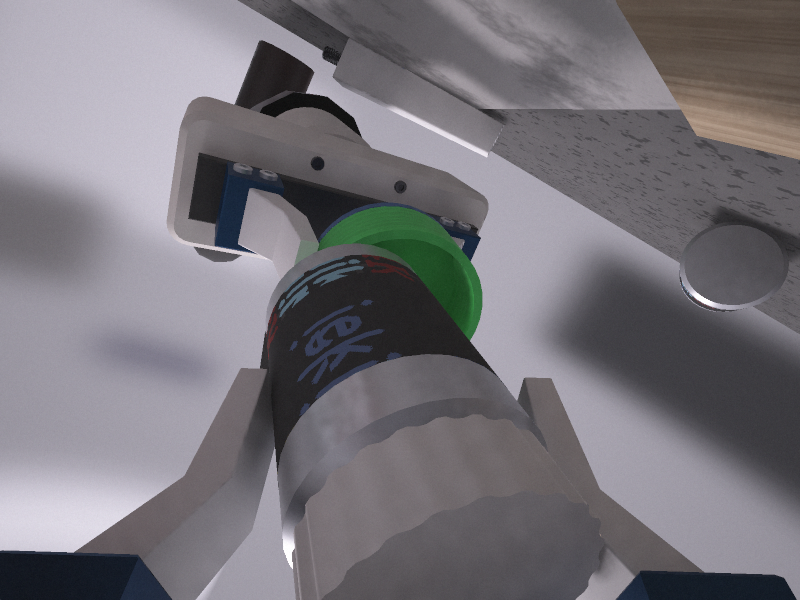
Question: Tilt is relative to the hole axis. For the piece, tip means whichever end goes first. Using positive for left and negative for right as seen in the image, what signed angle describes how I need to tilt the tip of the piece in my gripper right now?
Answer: -6°

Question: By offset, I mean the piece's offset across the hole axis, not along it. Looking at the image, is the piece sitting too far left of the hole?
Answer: Yes

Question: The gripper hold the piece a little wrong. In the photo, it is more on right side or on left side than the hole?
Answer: Left side

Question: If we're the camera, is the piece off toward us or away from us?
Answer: toward us

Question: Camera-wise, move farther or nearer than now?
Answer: Farther
